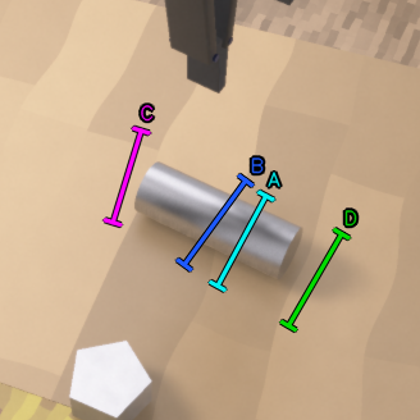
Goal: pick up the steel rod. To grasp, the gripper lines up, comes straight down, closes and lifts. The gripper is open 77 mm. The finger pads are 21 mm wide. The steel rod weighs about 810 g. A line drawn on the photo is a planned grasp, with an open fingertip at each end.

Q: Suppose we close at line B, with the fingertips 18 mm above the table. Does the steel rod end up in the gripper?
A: Yes.
